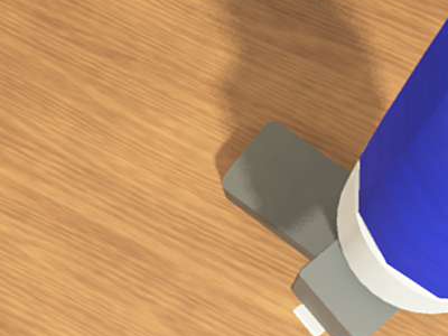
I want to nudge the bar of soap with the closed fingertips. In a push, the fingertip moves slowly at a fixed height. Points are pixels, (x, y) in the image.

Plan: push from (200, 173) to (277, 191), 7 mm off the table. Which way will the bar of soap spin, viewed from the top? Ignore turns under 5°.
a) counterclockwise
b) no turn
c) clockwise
b

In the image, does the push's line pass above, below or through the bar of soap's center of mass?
Through it

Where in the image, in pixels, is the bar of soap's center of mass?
(298, 194)

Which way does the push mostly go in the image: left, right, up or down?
right
